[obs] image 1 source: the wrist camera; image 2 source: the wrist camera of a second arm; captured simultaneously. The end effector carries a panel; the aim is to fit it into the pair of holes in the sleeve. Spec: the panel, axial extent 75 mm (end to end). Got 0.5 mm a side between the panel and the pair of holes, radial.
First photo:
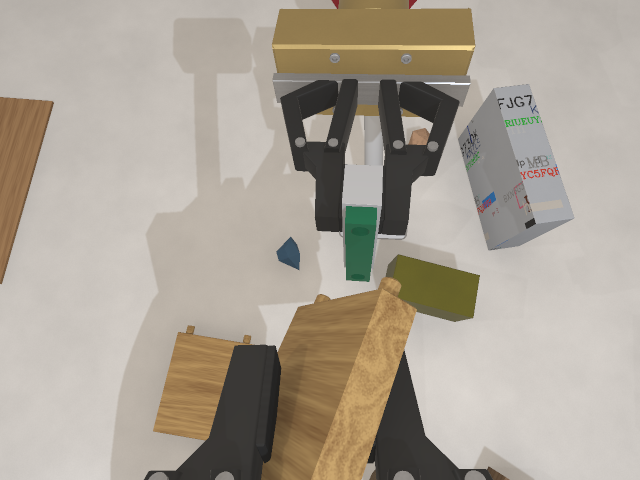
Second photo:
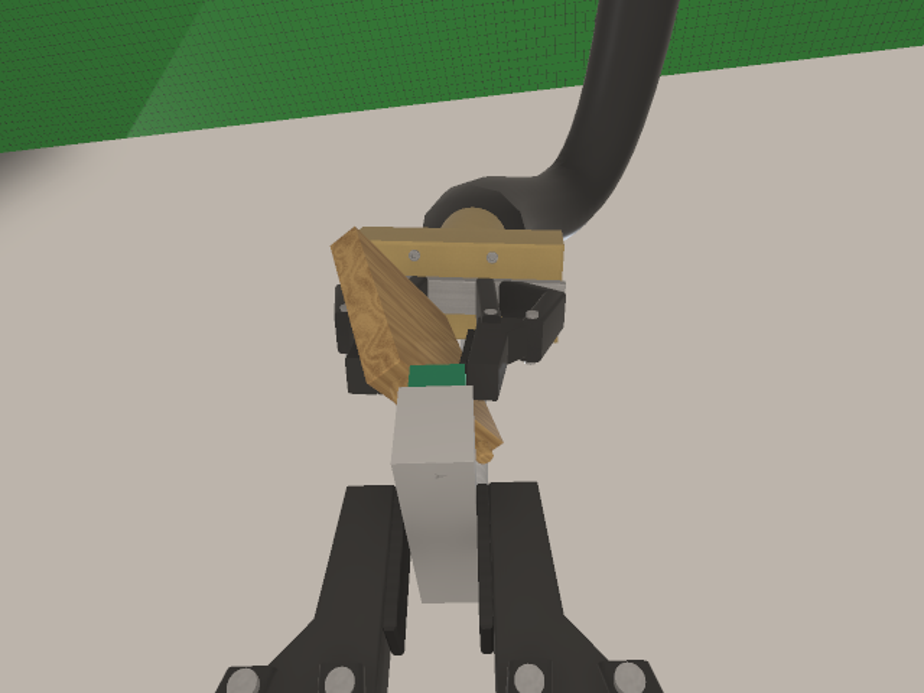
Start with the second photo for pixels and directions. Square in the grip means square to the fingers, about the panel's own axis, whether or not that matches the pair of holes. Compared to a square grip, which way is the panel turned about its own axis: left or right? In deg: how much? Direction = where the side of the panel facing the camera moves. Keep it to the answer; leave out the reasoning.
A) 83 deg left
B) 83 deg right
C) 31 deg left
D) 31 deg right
C
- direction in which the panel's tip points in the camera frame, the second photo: [0.30, 0.66, -0.69]
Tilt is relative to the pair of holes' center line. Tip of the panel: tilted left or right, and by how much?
Right by 17°
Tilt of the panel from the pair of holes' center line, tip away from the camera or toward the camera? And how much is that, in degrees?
toward, 1 deg
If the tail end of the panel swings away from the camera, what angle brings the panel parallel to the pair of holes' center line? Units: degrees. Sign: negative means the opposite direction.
-1
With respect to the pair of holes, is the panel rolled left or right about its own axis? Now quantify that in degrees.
left, 31 deg
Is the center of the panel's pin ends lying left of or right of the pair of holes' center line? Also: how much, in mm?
right, 0.8 mm
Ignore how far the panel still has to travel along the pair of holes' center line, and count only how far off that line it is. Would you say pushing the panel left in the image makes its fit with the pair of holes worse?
No
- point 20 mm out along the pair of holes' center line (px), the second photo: (447, 381)
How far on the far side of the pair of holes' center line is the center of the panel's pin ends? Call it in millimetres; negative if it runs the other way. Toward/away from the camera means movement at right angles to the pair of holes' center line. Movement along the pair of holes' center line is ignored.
25.5
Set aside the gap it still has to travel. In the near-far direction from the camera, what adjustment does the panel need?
Move it nearer the camera.
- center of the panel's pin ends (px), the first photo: (353, 290)
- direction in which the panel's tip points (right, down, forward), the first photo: [0.39, -0.83, 0.39]
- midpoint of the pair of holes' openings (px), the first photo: (358, 256)
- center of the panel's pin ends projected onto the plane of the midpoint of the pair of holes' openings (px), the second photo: (447, 504)
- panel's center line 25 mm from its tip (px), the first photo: (323, 364)
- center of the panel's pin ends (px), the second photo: (448, 432)
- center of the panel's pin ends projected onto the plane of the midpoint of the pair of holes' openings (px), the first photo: (357, 226)
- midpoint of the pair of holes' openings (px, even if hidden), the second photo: (445, 446)
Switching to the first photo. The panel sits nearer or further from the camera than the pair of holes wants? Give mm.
Nearer, 25.5 mm.
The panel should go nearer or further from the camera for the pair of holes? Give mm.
Further, 25.5 mm.
